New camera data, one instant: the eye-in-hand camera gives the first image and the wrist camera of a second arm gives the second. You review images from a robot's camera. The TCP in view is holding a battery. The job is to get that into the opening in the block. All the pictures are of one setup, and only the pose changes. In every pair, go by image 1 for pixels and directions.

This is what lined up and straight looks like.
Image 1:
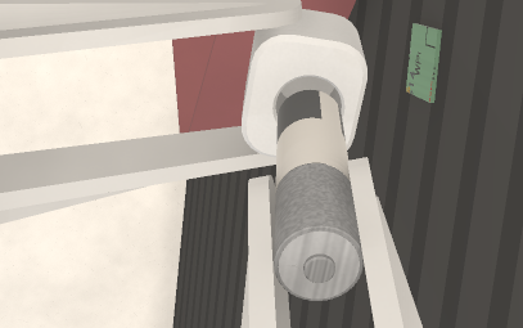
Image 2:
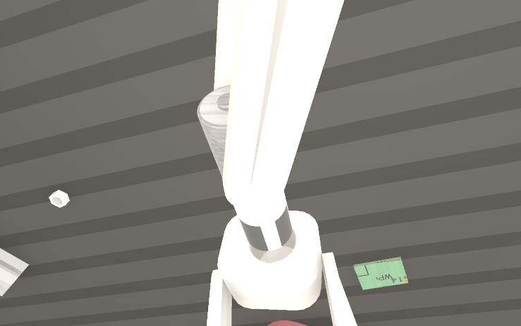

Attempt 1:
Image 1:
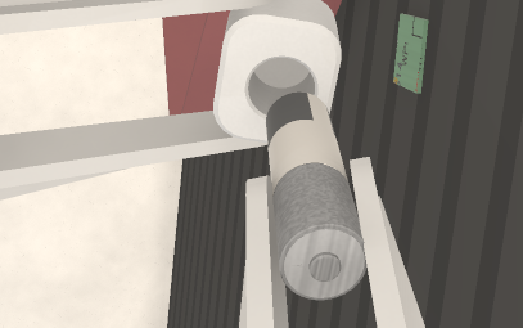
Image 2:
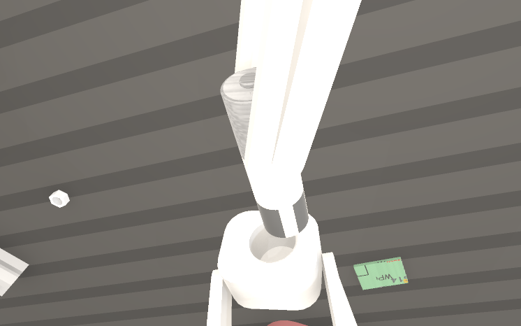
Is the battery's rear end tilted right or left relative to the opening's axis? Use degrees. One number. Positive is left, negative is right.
-4
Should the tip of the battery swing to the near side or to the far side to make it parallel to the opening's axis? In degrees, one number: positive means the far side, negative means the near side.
-1
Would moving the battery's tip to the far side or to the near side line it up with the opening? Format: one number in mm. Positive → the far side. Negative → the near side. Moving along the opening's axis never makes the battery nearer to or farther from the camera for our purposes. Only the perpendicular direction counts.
-5.5
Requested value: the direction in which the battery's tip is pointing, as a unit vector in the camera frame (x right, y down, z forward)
[-0.13, -0.30, 0.94]

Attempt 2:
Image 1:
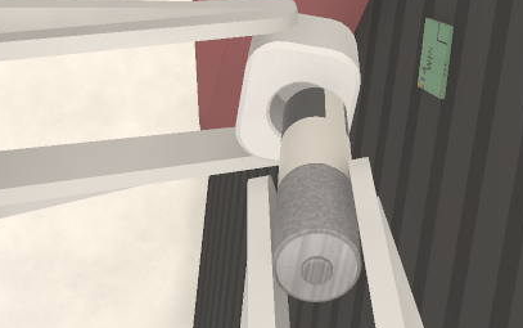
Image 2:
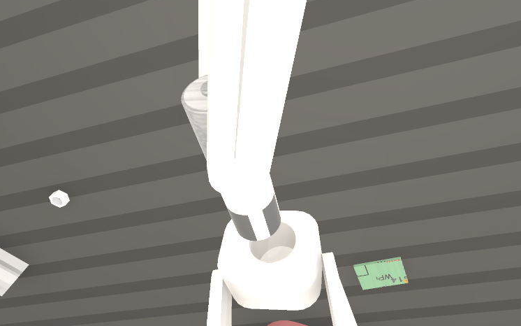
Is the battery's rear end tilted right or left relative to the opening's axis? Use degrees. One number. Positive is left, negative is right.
-1
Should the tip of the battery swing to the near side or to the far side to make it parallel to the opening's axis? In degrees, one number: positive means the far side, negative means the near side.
0
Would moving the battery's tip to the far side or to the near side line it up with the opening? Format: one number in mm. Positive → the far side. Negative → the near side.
3.1
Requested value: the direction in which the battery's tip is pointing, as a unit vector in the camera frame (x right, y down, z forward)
[-0.03, -0.34, 0.94]

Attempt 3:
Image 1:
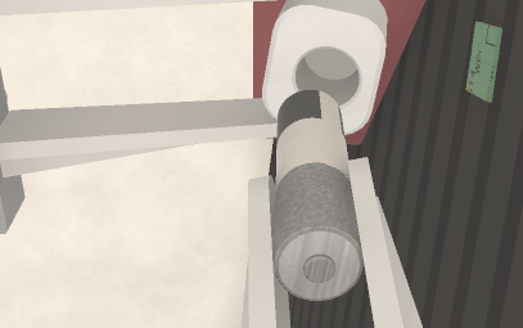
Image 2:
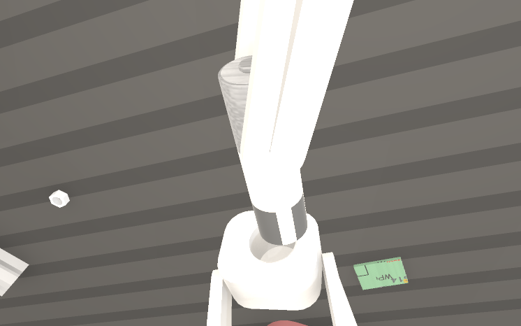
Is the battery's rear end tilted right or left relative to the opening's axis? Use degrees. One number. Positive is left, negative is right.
-8
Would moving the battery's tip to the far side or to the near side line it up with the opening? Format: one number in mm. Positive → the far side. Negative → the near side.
-5.5
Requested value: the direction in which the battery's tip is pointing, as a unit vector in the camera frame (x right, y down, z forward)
[-0.06, -0.32, 0.95]

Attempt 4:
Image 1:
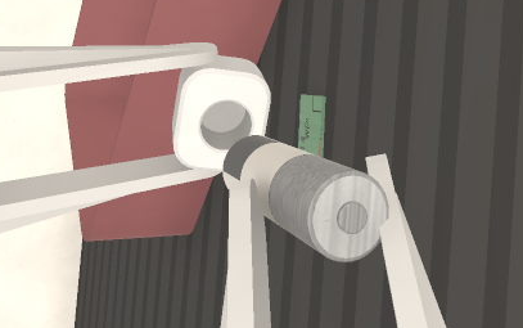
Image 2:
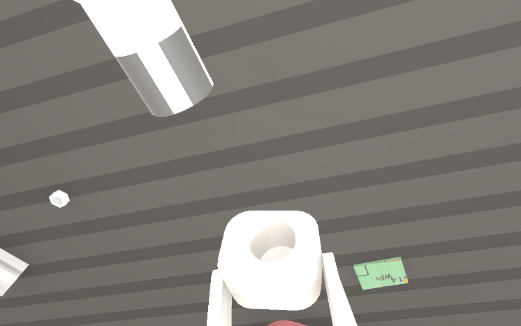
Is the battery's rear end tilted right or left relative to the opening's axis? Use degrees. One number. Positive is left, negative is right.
-14
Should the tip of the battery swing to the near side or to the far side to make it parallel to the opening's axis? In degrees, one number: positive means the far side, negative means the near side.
-8
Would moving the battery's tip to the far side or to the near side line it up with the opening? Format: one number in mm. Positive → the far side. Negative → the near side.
8.8
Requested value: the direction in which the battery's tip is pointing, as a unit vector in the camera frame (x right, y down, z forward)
[-0.41, 0.05, 0.91]
